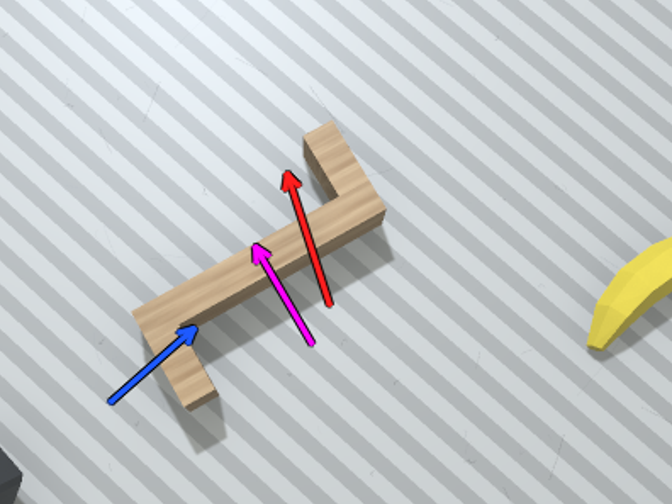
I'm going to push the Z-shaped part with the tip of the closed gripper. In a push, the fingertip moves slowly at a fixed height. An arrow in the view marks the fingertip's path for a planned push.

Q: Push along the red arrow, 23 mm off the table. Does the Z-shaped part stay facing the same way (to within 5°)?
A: No
